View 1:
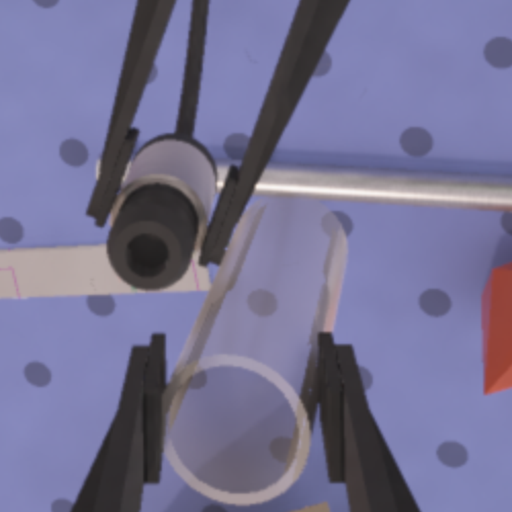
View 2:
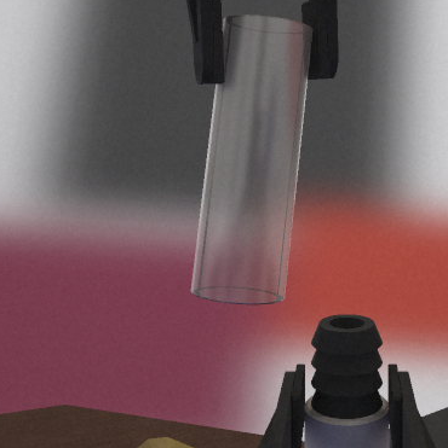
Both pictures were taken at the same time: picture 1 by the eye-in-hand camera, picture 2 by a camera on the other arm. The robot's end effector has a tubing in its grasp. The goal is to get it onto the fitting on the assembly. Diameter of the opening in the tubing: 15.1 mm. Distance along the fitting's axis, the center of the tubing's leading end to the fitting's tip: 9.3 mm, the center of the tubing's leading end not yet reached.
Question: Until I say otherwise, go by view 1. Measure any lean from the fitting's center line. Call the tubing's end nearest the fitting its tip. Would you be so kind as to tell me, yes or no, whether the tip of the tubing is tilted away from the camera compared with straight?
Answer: No
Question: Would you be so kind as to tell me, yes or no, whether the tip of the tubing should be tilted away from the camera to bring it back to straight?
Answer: Yes
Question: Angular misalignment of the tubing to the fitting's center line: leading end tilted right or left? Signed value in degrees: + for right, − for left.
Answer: +6.4
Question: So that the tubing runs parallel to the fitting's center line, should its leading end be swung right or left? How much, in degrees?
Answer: left, 6.4 deg
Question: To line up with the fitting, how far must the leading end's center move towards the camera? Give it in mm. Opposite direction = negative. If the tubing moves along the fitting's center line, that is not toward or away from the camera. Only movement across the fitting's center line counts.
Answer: -9.3
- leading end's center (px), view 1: [291, 246]
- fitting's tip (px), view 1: [147, 255]
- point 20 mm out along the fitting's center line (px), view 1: [131, 302]
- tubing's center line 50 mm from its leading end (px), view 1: [236, 419]
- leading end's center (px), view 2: [238, 295]
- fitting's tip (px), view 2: [346, 322]
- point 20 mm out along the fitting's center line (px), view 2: [346, 225]
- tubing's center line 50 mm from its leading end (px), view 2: [267, 36]
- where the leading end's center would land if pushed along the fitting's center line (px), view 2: [237, 344]
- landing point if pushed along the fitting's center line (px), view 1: [291, 227]
